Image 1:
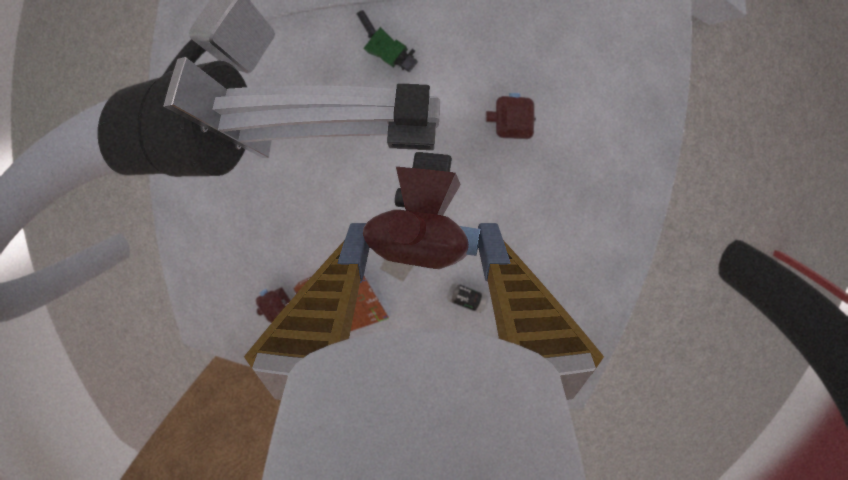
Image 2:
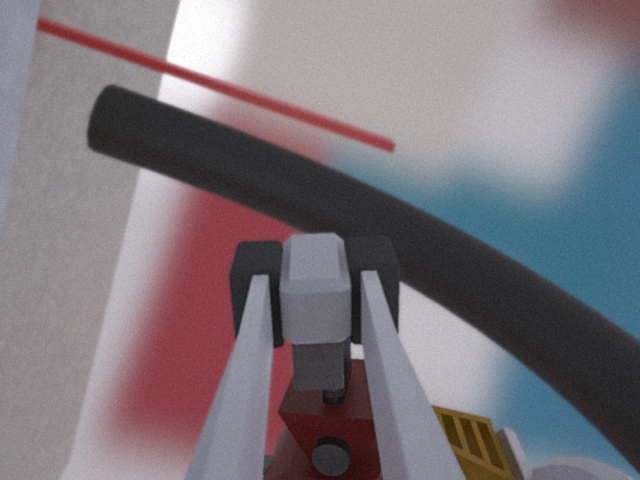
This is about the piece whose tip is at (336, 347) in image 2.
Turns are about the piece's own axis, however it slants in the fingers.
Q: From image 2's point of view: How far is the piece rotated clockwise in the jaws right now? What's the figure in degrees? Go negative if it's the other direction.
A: 12

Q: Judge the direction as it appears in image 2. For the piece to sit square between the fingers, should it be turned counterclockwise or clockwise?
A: Counterclockwise

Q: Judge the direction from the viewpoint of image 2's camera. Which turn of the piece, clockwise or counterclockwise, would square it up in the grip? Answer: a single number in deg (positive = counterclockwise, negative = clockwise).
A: 12
